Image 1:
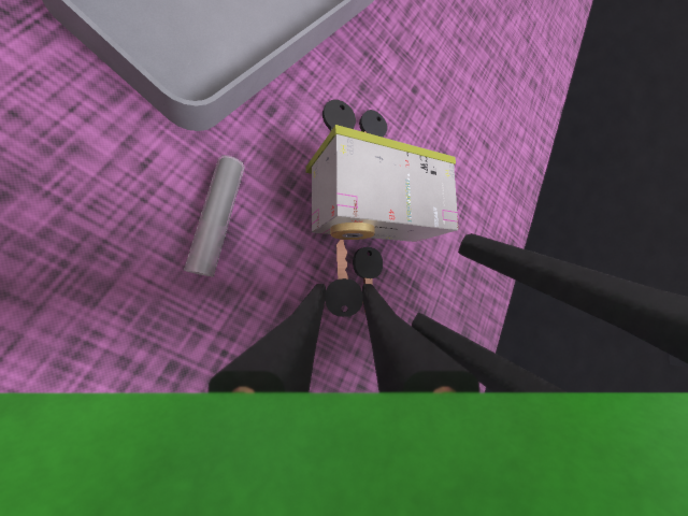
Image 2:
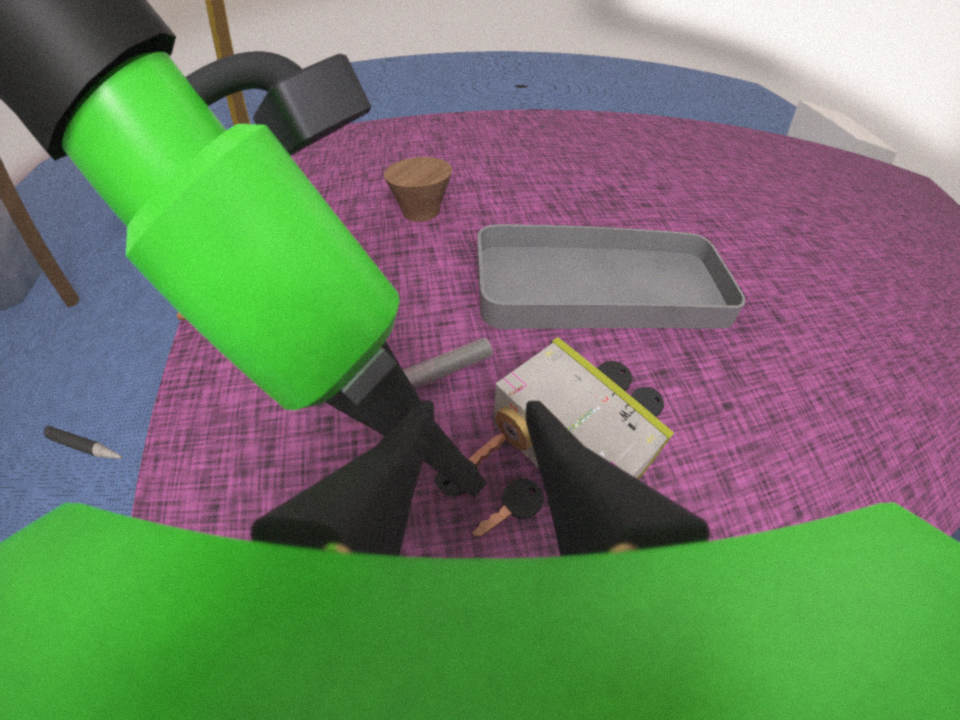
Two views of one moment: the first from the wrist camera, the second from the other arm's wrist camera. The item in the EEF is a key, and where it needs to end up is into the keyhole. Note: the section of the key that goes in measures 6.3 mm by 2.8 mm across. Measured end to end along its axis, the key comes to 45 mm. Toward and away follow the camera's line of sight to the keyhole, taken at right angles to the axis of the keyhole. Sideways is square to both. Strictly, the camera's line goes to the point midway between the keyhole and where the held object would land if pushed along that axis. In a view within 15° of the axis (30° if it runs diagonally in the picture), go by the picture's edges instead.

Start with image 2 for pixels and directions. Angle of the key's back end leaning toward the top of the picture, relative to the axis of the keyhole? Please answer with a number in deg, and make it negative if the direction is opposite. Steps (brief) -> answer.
Tip at (503, 436)
30 mm back along its center line: (463, 471)
If it were straight, that would be at (461, 468)
The difference has a component of 3.6 px toward the bottom of the picture
At about 1.91 px/mm, that's 3.6 / 1.91 = 1.9 mm
Its back end leans asin(1.9 / 30) = 4° that way, so its tip points toward the top of the picture
So: -4
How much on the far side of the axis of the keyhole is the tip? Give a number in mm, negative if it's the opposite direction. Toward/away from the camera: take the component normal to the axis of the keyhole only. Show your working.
Image 2: tip at (503, 436), keyhole at (510, 431)
Image 1: tip at (341, 240), keyhole at (352, 235)
Let g be the gap along the axis, d the offset away from image 2's camera, and s the offset downward in image 2
s ≈ -0.2 mm
In image 2 it looks 4.6 mm out along the axis: 0.92 g + 0.38 d = 4.6
In image 1 it looks -6.6 mm across the axis (right is positive): -0.74 d + 0.68 s = -6.6
Solving: g = 1.4 mm, d = 8.7 mm
So: +8.7
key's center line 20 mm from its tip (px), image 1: (343, 273)
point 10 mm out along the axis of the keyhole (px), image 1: (352, 252)
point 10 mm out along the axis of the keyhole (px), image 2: (496, 442)
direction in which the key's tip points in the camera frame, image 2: [0.73, -0.56, 0.40]
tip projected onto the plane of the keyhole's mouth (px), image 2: (505, 434)
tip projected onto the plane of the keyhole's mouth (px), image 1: (341, 237)
